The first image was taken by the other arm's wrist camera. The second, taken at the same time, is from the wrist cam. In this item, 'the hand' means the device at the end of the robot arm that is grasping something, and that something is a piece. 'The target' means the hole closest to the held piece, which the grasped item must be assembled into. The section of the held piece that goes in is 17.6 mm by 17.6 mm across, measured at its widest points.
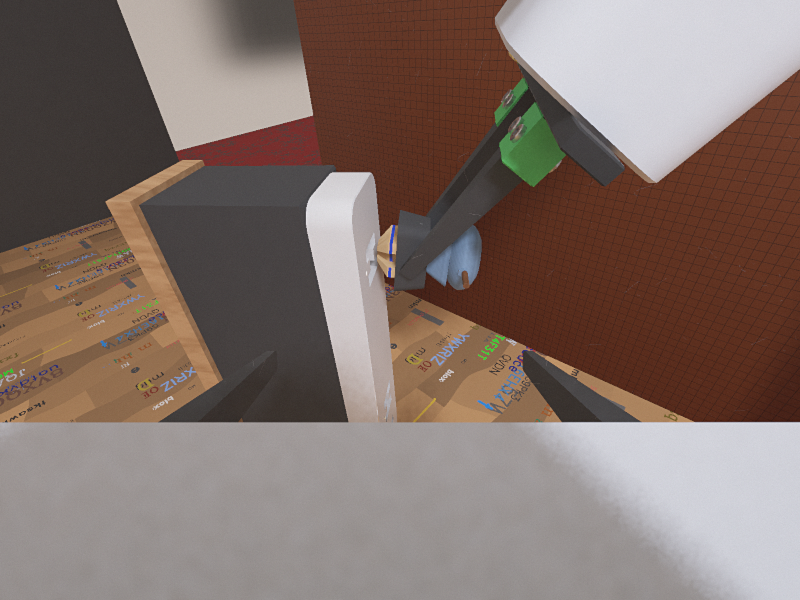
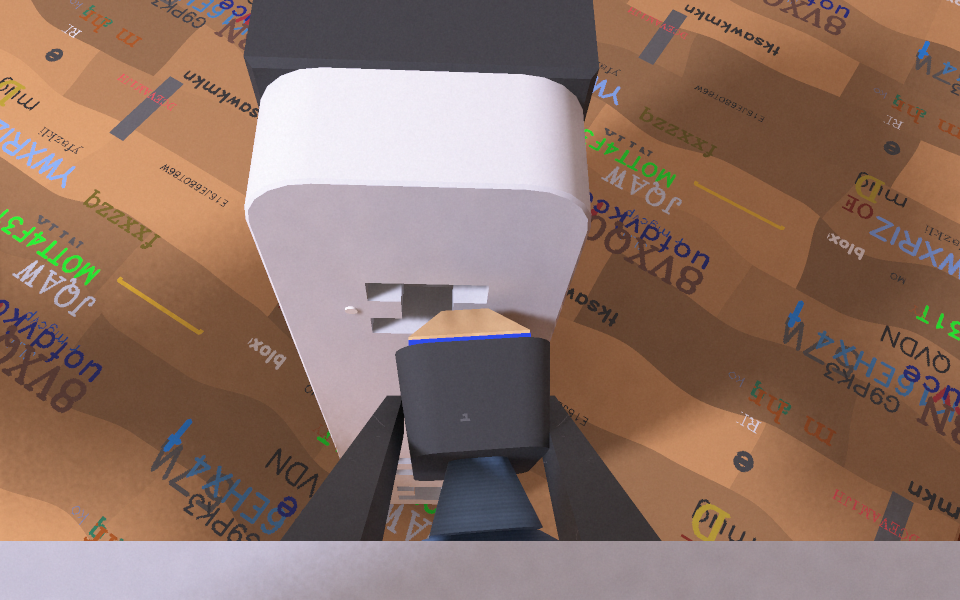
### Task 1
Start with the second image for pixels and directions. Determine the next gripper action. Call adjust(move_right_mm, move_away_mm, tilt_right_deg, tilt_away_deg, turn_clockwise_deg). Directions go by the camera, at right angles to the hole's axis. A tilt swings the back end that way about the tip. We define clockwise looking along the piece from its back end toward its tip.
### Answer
adjust(-5.8, 1.7, -5, -7, 0)

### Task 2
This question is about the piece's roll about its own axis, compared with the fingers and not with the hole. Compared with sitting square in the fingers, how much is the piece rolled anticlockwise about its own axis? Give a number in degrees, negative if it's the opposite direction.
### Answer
-3.1
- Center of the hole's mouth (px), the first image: (371, 259)
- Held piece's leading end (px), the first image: (377, 249)
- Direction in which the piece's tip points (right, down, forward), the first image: [-1.00, -0.08, 0.01]
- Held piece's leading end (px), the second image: (464, 316)
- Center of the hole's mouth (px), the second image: (427, 310)
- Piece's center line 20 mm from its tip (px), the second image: (474, 444)
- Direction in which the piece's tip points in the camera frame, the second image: [-0.08, -0.94, 0.34]
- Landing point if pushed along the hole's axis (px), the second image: (464, 306)
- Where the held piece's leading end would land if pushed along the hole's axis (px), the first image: (374, 249)

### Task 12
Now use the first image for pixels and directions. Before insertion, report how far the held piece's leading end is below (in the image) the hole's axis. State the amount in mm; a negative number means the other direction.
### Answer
-4.5

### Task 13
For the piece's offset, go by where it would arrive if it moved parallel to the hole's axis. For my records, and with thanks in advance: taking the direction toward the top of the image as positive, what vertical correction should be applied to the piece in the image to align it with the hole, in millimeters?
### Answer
-4.5 mm
